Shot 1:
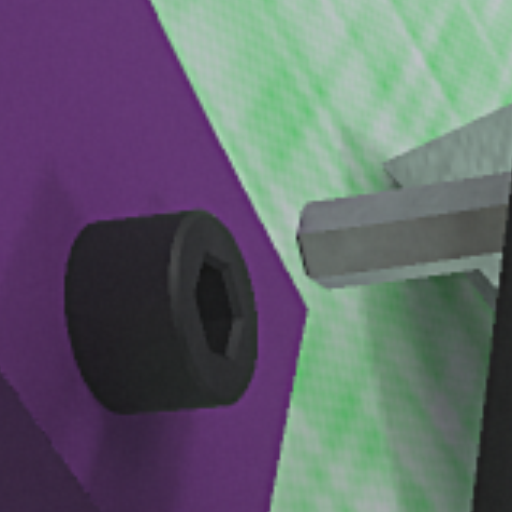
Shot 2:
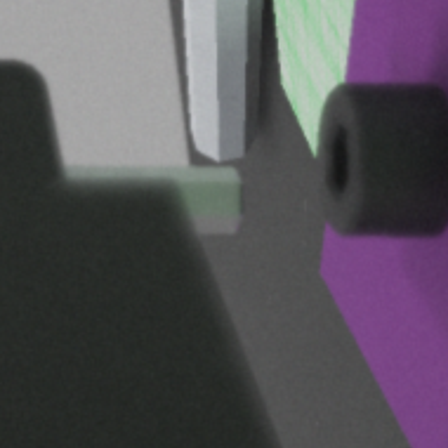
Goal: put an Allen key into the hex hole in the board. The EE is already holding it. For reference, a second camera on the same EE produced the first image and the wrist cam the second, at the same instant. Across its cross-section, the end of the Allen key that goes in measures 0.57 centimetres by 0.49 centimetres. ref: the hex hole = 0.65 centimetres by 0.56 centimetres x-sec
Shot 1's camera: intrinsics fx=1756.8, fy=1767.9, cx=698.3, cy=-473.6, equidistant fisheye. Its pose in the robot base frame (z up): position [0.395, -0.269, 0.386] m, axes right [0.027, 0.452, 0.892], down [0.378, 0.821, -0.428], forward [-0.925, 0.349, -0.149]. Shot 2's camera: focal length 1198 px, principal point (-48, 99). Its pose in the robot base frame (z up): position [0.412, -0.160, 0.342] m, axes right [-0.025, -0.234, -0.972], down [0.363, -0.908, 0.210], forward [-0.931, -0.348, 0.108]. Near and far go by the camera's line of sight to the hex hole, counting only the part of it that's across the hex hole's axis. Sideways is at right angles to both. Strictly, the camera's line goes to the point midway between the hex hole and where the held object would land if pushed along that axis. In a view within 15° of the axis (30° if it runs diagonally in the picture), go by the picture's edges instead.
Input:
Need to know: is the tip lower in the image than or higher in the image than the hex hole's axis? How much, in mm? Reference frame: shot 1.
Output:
Higher, 3.1 mm
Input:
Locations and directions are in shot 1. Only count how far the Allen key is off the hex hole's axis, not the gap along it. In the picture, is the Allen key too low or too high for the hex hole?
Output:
It's too high in the picture.
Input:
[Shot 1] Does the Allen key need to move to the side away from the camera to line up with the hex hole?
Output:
Yes
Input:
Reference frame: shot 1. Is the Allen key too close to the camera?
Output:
Yes.
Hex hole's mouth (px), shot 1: (219, 307)
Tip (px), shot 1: (311, 247)
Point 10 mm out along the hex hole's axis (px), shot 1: (365, 289)
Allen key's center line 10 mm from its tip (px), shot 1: (466, 225)
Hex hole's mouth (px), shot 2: (336, 159)
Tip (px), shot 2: (237, 200)
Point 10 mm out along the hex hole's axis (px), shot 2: (216, 158)
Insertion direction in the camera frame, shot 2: [1.00, 0.01, -0.02]
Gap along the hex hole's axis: 7.9 mm
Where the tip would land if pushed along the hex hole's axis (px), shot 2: (330, 201)
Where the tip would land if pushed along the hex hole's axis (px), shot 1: (195, 261)
